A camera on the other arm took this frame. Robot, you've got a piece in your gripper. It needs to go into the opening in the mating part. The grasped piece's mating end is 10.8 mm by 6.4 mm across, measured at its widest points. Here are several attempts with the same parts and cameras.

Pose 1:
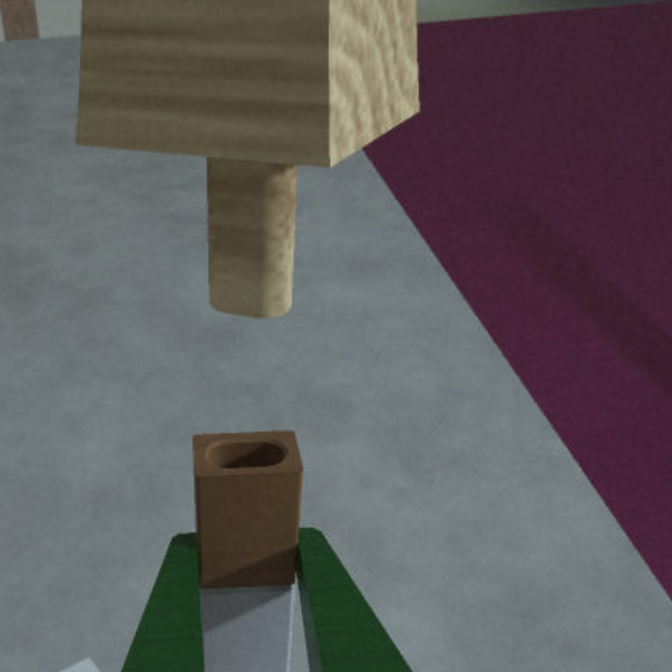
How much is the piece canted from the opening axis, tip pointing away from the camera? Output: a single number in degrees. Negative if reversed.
-3

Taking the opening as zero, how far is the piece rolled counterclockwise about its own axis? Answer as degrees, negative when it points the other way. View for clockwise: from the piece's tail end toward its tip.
-31

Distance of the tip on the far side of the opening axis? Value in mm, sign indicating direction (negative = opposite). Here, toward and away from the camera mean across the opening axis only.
-1.9
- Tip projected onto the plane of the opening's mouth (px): (247, 459)

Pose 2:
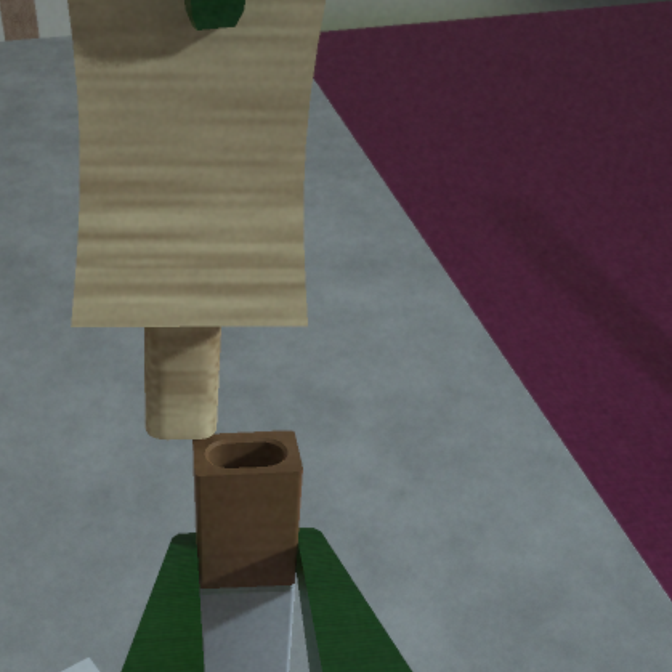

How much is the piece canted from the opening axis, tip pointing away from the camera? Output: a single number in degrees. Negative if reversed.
-6

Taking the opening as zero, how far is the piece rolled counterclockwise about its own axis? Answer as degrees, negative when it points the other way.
2

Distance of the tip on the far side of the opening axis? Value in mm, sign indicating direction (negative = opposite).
5.3
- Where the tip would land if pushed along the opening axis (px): (180, 434)

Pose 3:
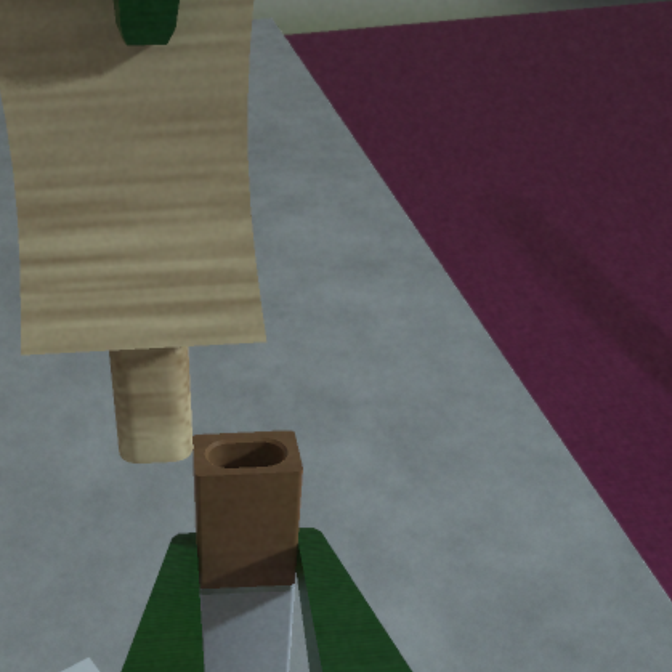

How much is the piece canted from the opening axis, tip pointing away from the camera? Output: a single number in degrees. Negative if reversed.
-7

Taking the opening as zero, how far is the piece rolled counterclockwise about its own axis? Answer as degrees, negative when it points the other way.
-1

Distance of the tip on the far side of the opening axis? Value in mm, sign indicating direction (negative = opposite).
-0.3
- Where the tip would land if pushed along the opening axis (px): (156, 456)

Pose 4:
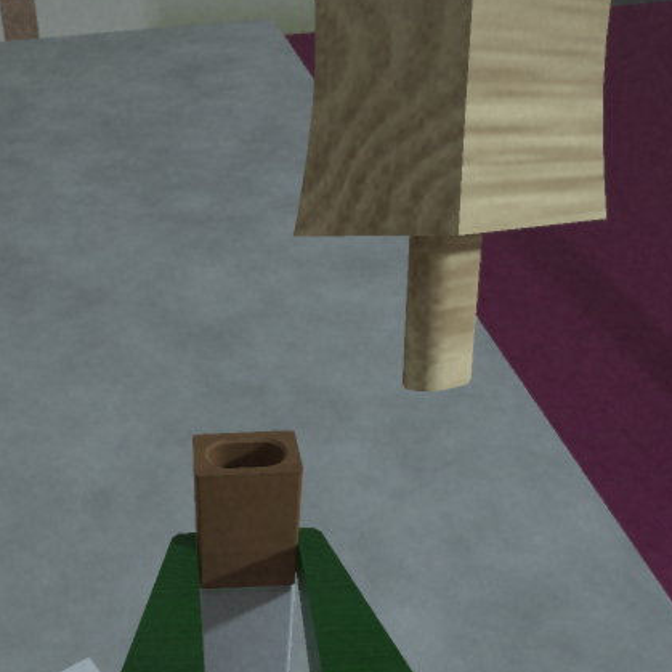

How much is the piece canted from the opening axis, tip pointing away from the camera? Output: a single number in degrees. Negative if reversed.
-17

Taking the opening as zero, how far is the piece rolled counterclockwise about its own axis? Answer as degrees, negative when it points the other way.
35

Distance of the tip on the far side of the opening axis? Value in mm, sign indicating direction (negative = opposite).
7.8
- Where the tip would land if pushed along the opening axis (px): (427, 435)

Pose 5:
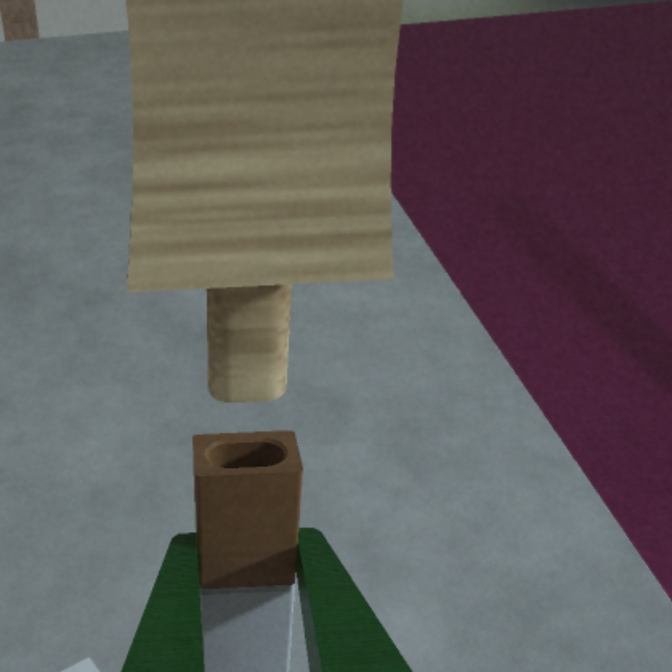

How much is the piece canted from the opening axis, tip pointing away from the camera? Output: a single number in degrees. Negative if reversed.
0

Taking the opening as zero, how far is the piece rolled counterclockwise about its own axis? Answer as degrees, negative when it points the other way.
0

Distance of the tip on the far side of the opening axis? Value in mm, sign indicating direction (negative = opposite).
0.0
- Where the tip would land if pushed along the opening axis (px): (246, 452)

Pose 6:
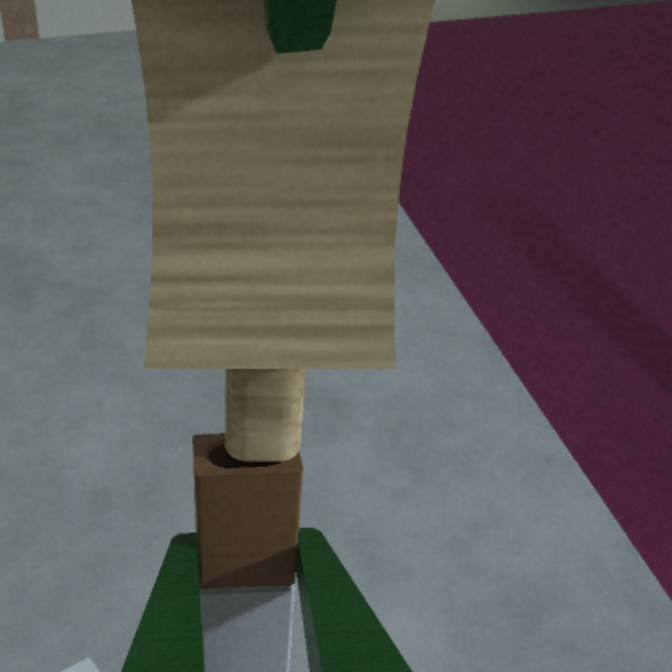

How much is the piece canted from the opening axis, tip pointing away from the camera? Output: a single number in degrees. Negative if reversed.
1

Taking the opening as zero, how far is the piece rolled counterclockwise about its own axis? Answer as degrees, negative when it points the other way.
-5

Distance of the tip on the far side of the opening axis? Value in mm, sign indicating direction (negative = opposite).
0.2
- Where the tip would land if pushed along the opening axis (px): (262, 451)

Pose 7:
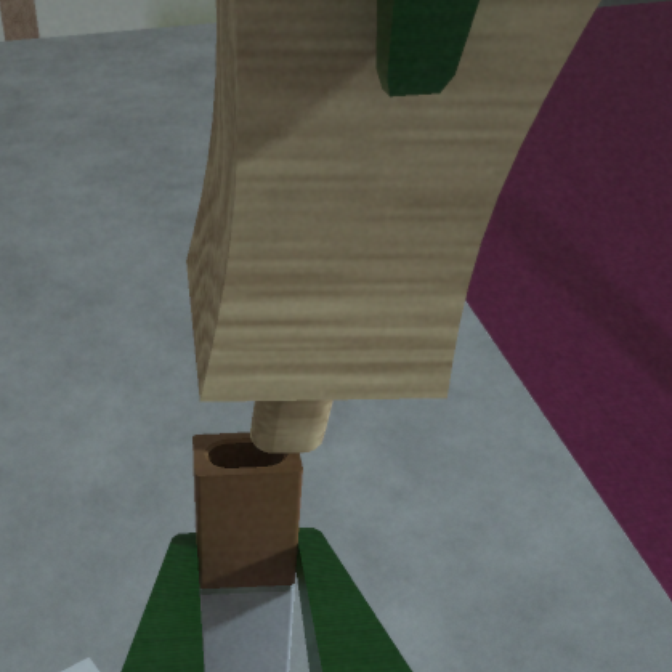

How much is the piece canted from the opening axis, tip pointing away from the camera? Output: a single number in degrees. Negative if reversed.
14

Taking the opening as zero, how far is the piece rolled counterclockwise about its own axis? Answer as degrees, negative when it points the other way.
2

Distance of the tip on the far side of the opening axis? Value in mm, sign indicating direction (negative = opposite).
2.5
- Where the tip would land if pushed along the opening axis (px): (285, 443)

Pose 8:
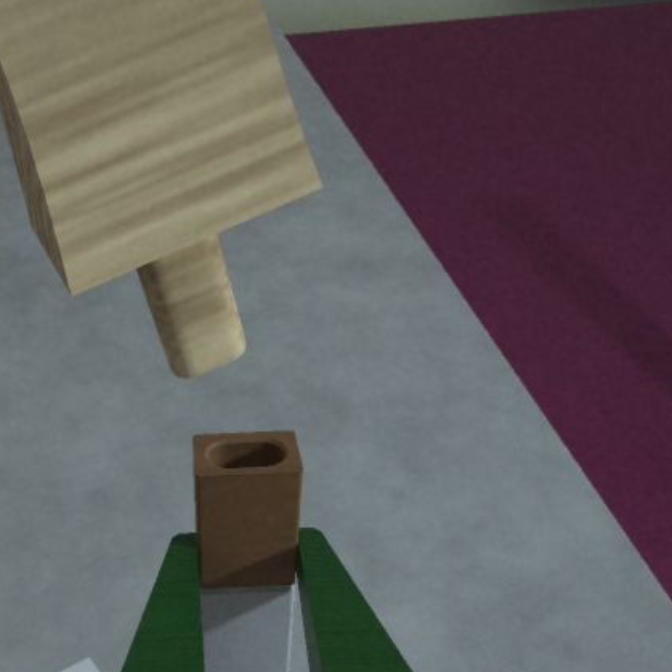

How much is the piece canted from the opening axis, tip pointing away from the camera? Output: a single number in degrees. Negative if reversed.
2

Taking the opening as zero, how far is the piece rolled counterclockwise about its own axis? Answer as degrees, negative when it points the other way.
16

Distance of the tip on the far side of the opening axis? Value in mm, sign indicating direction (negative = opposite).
-0.3
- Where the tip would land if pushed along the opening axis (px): (210, 454)
